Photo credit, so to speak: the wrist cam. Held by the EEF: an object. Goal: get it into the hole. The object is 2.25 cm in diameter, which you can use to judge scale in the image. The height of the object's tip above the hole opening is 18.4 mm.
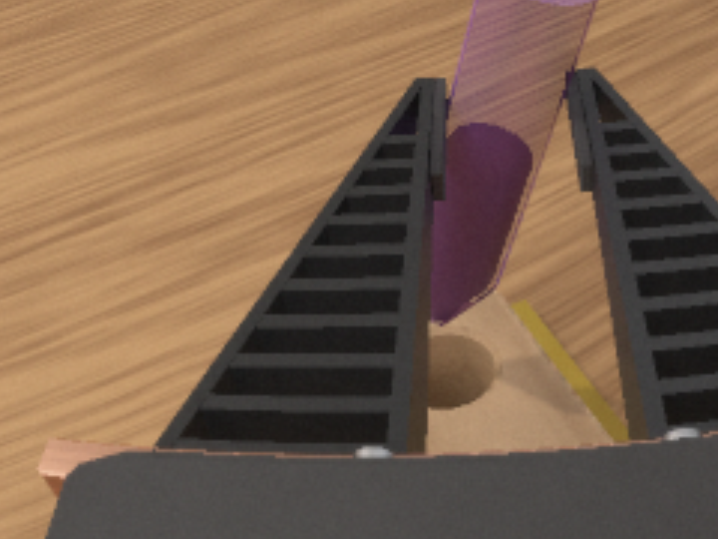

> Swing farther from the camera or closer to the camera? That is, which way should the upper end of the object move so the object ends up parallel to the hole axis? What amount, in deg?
farther, 7°
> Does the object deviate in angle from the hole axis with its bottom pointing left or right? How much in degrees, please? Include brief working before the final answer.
Bottom at [438, 317]
50 mm back along its center line: [482, 177]
If it were straight, that would be at [417, 162]
The difference has a component of 61.2 px right
At about 4.59 px/mm, that's 61.2 / 4.59 = 13.3 mm
Its upper end leans asin(13.3 / 50) = 15° that way, so its bottom points left
Answer: left, 15°
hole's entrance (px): [445, 365]
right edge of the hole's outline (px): [494, 359]
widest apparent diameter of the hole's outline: 100 px
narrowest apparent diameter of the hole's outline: 74 px
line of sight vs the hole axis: 40°
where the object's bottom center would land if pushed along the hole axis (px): [445, 363]
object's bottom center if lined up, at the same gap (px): [438, 319]
